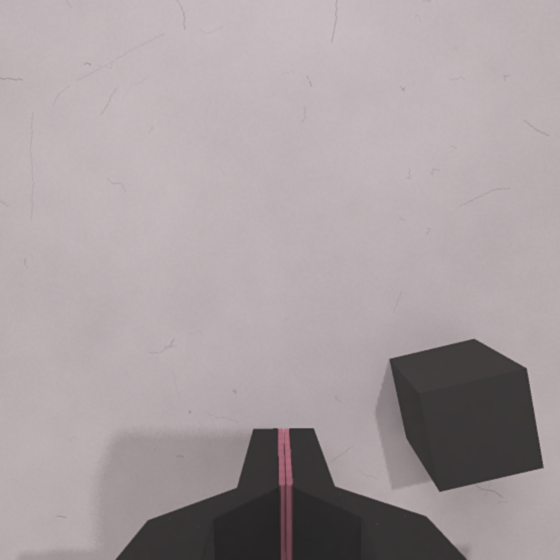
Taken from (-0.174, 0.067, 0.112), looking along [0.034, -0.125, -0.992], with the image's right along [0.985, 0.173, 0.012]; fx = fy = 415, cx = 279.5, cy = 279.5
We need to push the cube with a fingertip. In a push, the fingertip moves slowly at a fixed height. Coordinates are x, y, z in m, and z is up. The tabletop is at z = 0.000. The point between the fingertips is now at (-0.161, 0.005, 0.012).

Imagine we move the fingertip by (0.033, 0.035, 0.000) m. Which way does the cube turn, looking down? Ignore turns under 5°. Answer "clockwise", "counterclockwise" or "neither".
clockwise

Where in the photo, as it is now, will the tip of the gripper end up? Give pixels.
(437, 363)

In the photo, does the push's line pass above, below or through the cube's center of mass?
Above it
